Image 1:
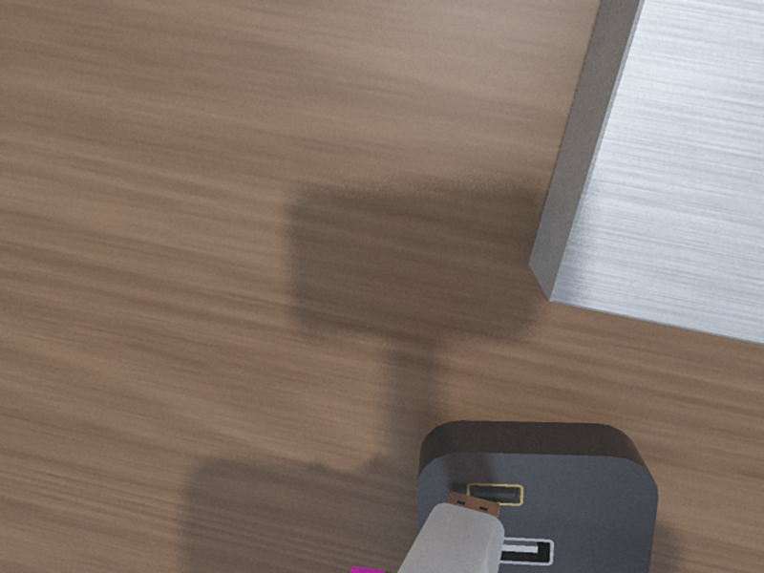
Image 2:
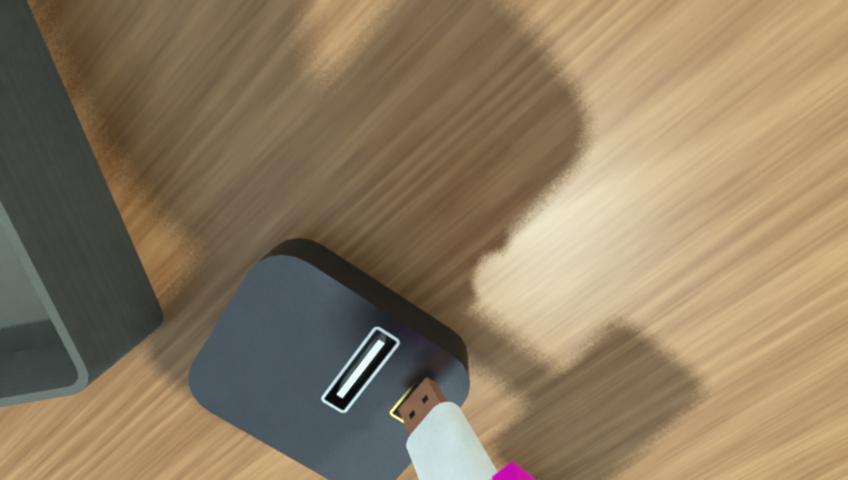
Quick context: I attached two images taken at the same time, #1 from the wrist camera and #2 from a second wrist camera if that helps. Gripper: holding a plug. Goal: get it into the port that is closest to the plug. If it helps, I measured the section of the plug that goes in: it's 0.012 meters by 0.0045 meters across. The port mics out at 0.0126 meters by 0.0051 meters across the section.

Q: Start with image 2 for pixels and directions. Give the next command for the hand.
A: Swing the plug's back end 22° to the left, pivoting on its tip. Roll it 7° anticlockwise, as seen from its back end. Shift the plug 1.7 mm to the left and 5.0 mm away from the viewer. Then guide it straight in.

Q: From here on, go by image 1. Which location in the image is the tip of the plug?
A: [474, 505]

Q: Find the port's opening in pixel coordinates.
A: [494, 494]

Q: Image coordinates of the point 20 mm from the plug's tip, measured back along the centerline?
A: [460, 542]

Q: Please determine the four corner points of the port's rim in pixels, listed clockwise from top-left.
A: [469, 484], [520, 486], [520, 503], [469, 501]

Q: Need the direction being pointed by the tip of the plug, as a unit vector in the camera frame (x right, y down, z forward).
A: [0.31, 0.03, 0.95]

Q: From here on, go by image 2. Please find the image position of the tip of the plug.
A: [417, 396]

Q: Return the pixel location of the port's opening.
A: [411, 402]

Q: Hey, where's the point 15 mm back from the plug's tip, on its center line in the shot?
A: [437, 435]

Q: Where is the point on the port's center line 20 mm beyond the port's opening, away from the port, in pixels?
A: [404, 456]

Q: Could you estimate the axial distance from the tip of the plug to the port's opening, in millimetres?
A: 3.3

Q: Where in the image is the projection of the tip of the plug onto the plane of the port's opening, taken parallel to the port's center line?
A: [418, 388]

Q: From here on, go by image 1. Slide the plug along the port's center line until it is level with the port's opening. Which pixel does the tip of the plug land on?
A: [473, 496]

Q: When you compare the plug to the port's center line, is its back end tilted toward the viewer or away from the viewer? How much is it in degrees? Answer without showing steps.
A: 20° toward

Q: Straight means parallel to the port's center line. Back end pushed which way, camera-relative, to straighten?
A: Away from the camera.
